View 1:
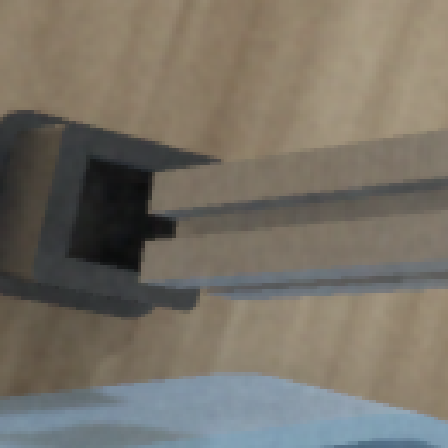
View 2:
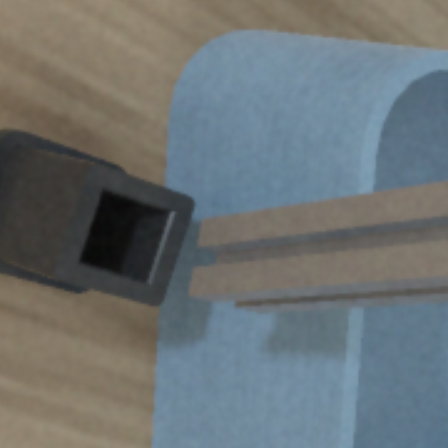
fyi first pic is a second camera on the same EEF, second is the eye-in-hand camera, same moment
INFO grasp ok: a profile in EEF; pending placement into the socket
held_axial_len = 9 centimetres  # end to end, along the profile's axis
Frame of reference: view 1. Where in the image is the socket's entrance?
(132, 219)
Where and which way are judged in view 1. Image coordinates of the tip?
(198, 238)
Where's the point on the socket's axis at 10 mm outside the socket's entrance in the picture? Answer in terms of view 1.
(160, 220)
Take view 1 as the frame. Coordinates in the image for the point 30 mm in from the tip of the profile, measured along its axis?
(391, 218)
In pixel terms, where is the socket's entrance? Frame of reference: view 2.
(127, 237)
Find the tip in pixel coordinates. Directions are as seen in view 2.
(231, 266)
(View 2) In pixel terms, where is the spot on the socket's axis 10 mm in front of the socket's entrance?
(167, 249)
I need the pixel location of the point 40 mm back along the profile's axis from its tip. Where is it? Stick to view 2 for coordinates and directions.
(427, 246)
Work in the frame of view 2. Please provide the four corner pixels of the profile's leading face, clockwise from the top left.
(202, 218), (272, 239), (259, 313), (188, 296)
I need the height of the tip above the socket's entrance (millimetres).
22 mm
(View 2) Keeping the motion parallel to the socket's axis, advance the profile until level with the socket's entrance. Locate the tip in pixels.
(137, 239)
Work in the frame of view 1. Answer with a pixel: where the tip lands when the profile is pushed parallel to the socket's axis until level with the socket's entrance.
(130, 233)
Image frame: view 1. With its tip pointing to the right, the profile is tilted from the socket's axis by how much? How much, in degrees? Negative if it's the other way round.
-13
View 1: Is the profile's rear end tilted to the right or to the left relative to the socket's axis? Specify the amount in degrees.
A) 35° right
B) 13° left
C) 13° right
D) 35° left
C
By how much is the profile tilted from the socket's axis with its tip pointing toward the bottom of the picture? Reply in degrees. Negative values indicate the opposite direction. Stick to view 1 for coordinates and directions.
4
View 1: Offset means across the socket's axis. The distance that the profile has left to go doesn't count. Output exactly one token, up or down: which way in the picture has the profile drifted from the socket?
down
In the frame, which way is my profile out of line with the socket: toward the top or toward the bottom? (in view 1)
bottom
